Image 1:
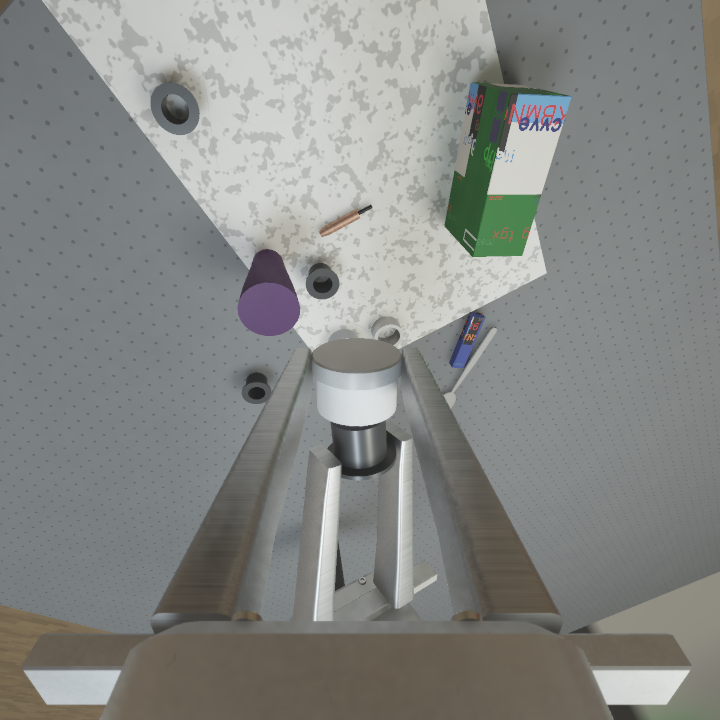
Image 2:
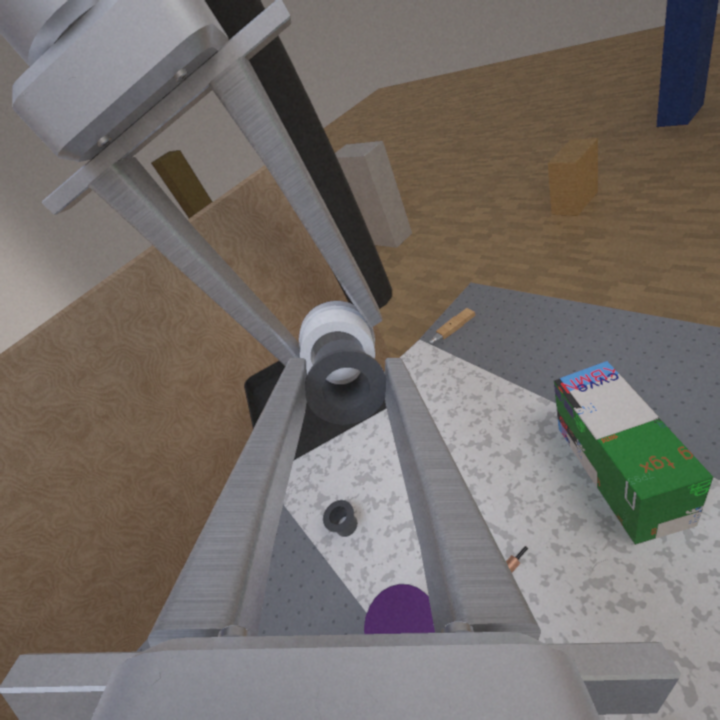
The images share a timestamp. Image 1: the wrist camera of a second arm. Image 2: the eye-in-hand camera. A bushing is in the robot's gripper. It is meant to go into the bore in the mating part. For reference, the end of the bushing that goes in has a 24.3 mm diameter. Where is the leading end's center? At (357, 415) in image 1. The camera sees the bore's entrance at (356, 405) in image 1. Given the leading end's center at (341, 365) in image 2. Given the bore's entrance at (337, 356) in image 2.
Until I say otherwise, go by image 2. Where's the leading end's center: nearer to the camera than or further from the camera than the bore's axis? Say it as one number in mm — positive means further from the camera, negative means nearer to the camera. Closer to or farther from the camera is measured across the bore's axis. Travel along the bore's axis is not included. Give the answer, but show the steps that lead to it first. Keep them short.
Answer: Image 2: leading end at (341, 365), bore at (337, 356)
Image 1: leading end at (357, 415), bore at (356, 405)
Let g be the gap along the axis, d the offset away from image 2's camera, and s the offset to the right in image 2
s ≈ 1.4 mm
In image 2 it looks 3.9 mm out along the axis: 0.43 g + 0.9 d - 0.01 s = 3.9
In image 1 it looks 4.5 mm out along the axis: 0.87 g - 0.41 d - 0.26 s = 4.5
Solving: g = 6.2 mm, d = 1.4 mm
Answer: +1.4

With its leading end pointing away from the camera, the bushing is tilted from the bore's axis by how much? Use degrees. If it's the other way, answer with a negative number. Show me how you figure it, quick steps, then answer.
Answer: If it were straight, the bushing would be seen about 27° from end-on
It's seen about 26° from end-on
Its tail end leans 27 - 26 = 1° nearer to the camera, so its leading end points further from the camera
Answer: +1
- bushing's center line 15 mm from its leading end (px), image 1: (359, 443)
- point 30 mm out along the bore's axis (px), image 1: (356, 462)
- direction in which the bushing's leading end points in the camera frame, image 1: [-0.07, -0.90, -0.43]
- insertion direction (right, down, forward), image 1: [0.00, -0.91, -0.41]
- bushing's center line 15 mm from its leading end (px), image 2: (344, 380)
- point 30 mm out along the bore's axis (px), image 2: (338, 389)
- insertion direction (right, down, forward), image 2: [-0.06, -0.45, 0.89]
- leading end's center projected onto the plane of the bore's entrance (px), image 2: (340, 359)
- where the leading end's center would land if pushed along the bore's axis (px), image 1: (357, 402)
